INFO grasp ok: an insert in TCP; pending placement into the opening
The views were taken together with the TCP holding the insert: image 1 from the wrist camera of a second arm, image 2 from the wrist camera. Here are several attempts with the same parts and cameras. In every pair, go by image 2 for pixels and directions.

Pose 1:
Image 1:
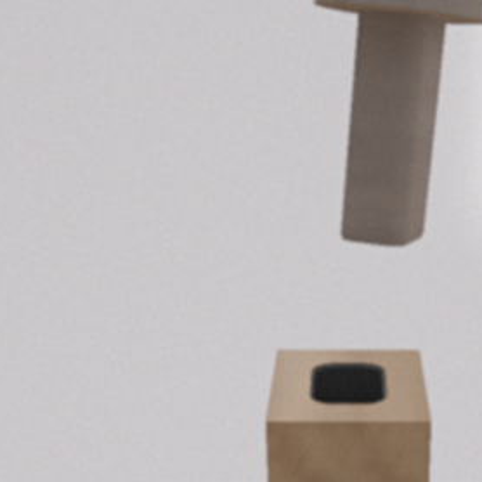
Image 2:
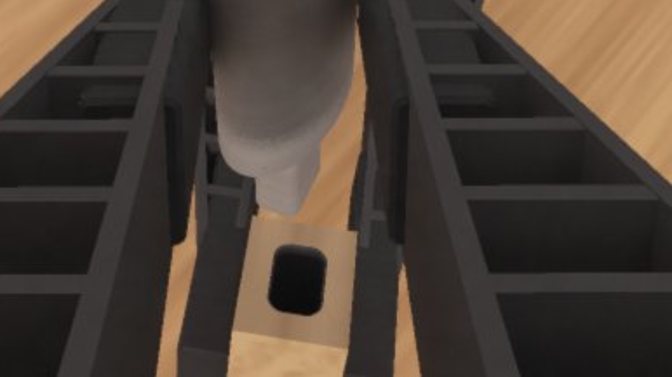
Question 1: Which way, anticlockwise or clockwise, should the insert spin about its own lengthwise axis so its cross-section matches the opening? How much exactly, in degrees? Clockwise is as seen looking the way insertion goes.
17° anticlockwise
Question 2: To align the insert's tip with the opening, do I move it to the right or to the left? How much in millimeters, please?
3.3 mm right
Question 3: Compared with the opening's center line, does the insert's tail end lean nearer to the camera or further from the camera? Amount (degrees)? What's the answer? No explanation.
6° nearer
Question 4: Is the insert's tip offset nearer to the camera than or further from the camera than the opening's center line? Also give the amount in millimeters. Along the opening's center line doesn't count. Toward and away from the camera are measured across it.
3.1 mm further
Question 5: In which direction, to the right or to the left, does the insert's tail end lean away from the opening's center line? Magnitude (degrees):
5° left

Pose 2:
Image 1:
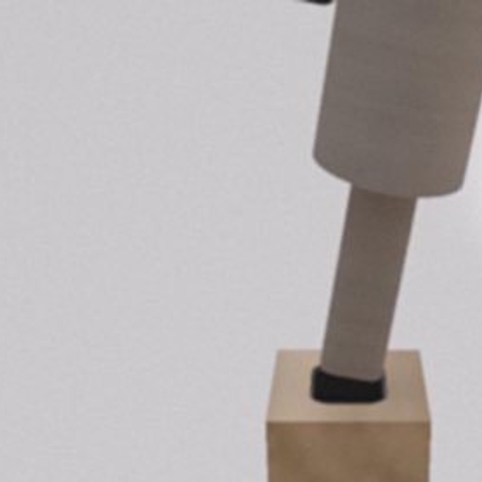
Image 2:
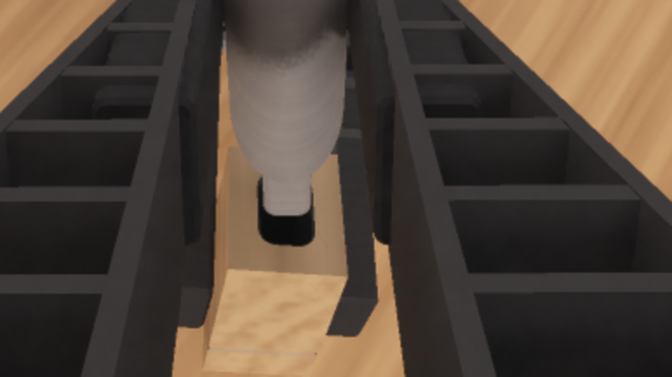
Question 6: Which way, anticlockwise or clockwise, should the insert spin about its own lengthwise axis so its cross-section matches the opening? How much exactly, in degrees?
2° anticlockwise
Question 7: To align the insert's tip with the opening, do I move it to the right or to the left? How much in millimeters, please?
0.8 mm right
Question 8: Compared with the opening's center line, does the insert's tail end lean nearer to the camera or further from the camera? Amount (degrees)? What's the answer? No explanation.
3° nearer
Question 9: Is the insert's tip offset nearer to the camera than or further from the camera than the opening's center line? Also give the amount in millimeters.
1.5 mm further
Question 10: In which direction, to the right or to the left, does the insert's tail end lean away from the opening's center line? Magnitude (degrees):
9° left

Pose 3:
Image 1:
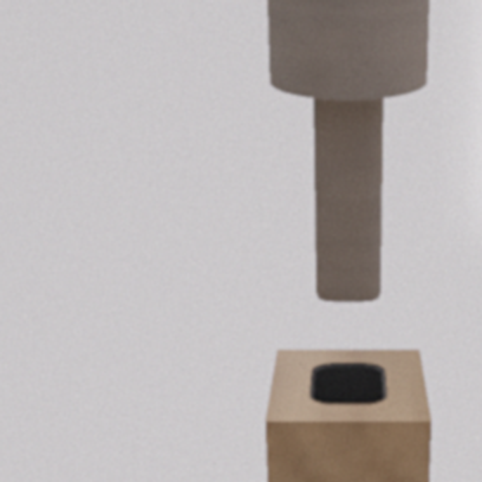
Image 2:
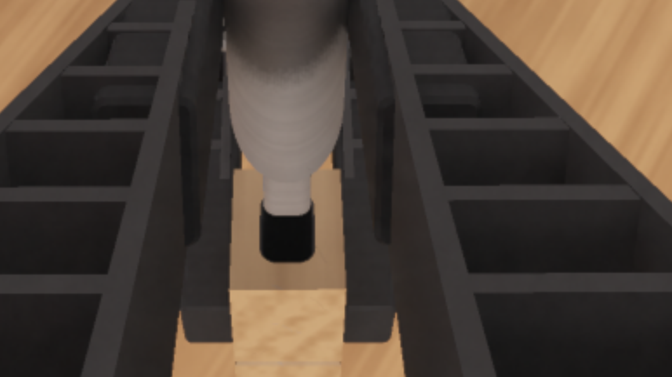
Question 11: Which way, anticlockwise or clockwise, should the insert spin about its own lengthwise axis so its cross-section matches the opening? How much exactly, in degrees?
0°
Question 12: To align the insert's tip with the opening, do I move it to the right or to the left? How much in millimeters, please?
0.0 mm
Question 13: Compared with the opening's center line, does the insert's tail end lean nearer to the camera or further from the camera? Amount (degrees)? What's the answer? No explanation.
0°
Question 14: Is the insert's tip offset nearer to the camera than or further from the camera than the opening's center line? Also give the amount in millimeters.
0.0 mm
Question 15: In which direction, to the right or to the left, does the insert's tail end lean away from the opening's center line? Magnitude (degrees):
0°

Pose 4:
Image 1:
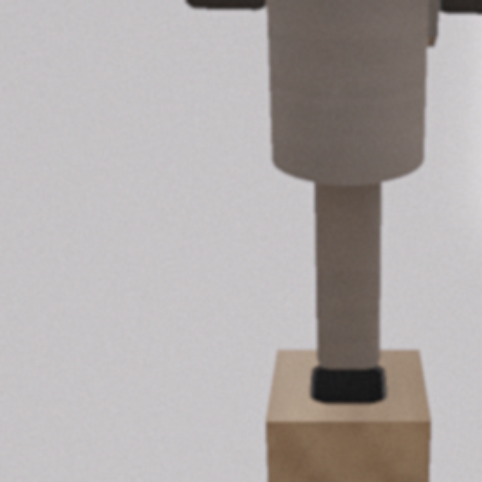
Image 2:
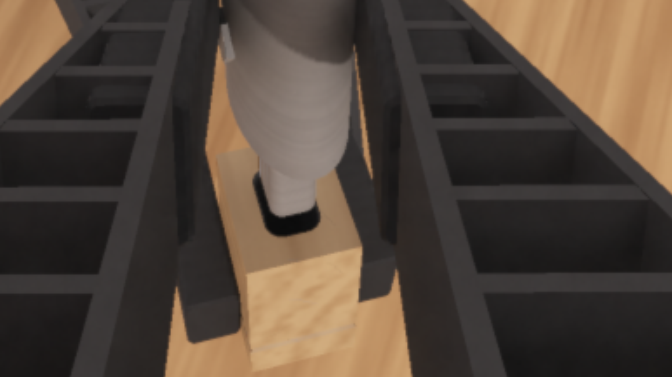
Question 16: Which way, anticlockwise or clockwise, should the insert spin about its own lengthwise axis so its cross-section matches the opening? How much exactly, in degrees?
0°
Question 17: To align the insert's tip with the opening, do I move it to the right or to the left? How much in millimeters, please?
0.0 mm
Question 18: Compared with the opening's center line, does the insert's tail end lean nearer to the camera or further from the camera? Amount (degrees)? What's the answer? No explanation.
0°
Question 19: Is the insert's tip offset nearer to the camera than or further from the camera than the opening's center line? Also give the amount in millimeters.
0.0 mm
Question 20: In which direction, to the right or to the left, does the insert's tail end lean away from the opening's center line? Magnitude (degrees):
0°

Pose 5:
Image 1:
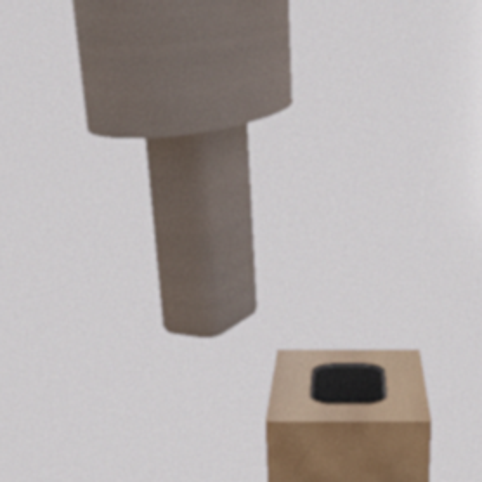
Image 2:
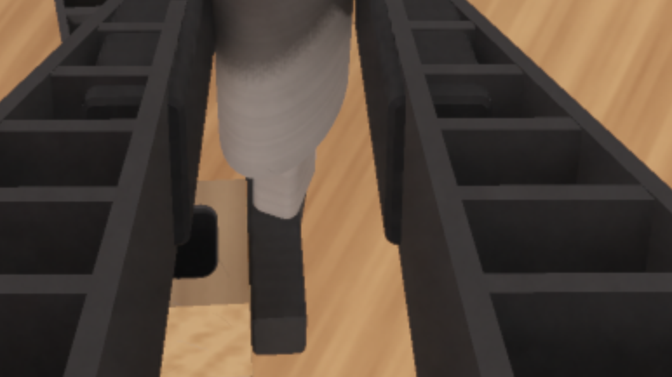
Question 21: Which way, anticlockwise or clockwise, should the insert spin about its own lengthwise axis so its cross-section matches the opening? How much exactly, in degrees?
23° anticlockwise
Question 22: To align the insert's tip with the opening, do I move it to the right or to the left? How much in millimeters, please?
13.8 mm left
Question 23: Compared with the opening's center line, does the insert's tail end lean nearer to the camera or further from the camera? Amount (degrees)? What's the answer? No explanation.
0°
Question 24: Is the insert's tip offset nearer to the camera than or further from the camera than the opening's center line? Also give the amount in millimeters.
2.4 mm further
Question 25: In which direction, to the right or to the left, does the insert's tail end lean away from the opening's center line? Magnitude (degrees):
1° right
